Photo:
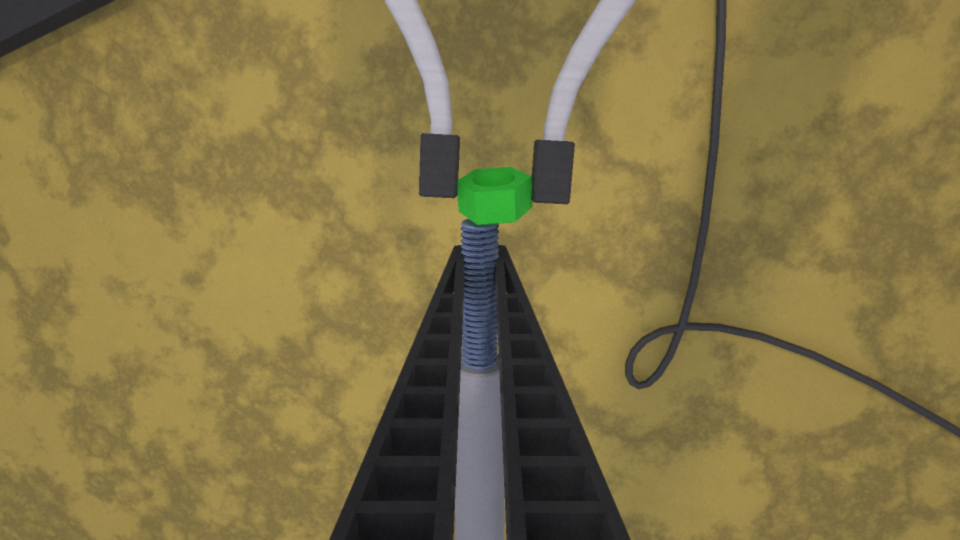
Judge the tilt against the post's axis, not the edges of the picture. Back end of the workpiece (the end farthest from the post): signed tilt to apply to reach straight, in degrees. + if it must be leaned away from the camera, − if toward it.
10°
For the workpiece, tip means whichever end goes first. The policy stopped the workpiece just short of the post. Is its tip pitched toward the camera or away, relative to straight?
Its tip is pitched away from the camera.
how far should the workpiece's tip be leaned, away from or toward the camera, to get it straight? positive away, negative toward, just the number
-10°
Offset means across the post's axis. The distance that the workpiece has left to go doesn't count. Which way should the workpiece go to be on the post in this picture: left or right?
left
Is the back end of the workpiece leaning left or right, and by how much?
Left, 4°
